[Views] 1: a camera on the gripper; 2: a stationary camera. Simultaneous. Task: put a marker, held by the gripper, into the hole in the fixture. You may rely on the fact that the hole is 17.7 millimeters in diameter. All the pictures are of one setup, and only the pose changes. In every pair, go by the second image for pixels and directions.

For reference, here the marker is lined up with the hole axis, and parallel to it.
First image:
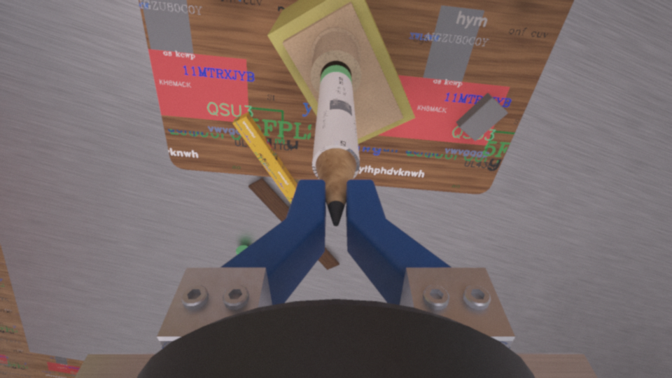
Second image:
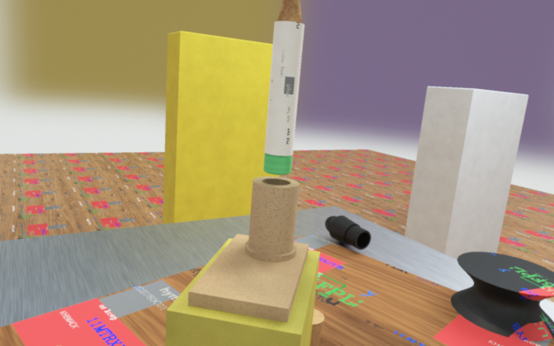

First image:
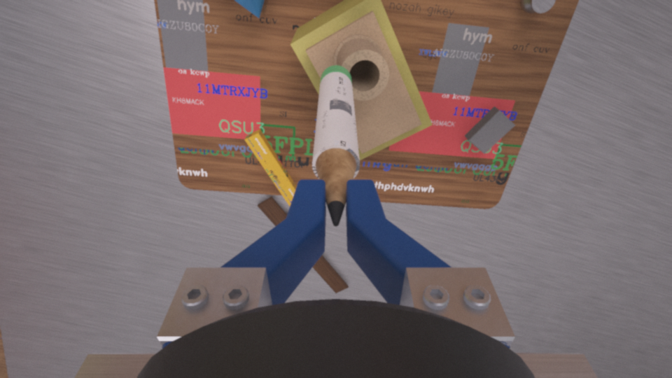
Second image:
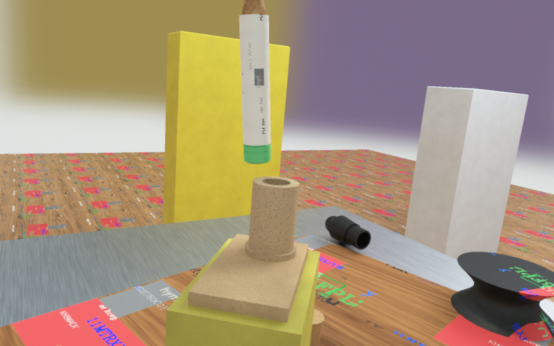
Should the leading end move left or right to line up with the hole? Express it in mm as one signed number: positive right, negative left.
12.8
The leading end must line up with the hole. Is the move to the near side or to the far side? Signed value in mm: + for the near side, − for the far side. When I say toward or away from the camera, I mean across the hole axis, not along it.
10.7
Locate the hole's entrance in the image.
(276, 181)

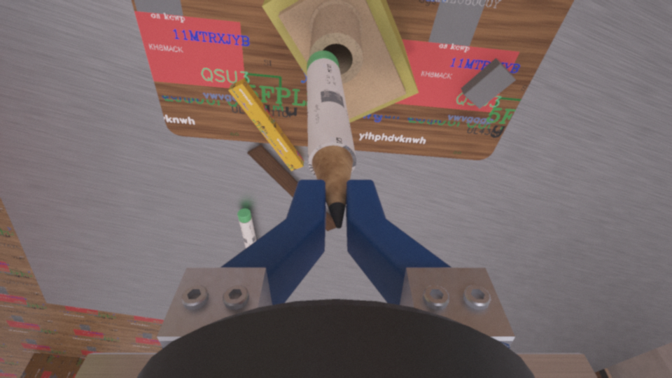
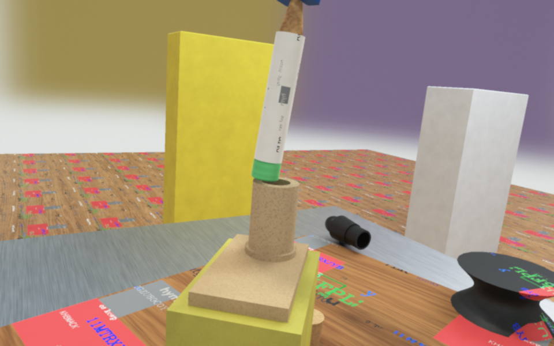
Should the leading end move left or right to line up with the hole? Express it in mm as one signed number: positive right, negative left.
7.4
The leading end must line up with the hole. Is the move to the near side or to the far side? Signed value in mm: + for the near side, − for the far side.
2.2
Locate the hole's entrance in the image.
(276, 181)

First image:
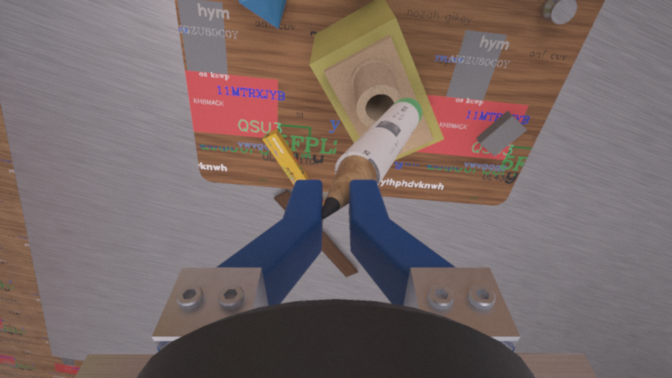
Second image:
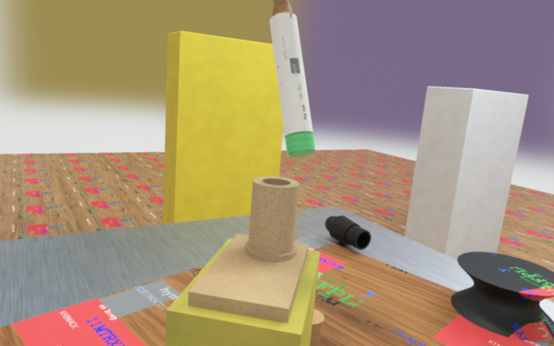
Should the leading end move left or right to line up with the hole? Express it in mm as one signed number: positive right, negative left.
-13.7
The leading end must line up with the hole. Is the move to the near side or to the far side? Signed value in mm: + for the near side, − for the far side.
-2.9
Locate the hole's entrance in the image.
(276, 181)

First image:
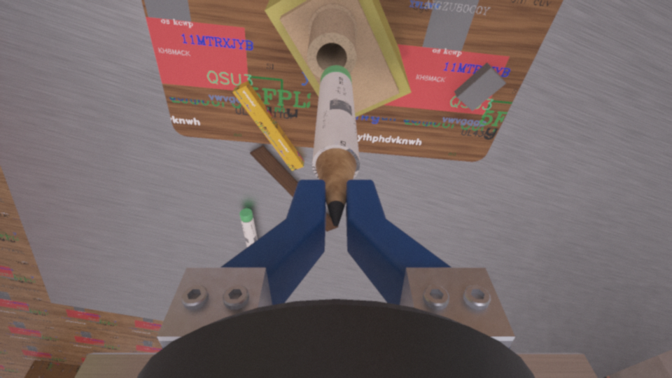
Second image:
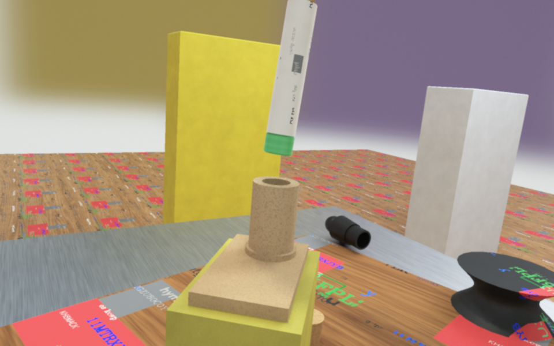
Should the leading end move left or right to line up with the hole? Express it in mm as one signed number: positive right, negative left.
0.7
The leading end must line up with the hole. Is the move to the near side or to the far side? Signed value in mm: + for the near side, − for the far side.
-5.2
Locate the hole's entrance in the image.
(276, 181)

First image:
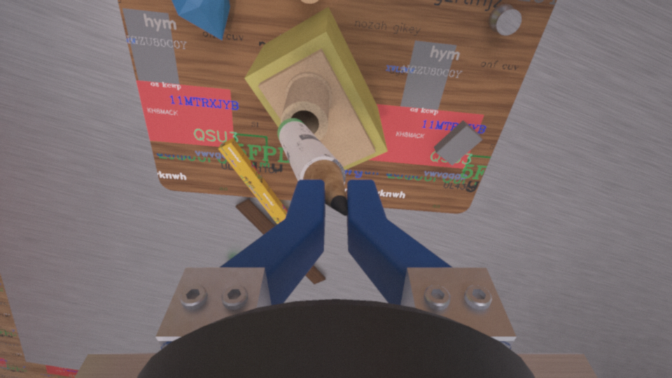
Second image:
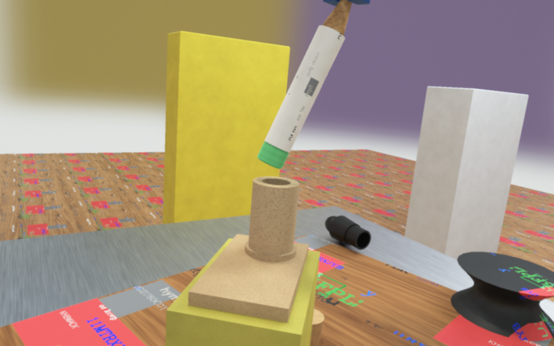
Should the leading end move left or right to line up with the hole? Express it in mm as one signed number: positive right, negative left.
5.4
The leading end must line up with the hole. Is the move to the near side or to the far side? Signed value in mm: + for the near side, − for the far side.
3.6
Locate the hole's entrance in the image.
(276, 181)
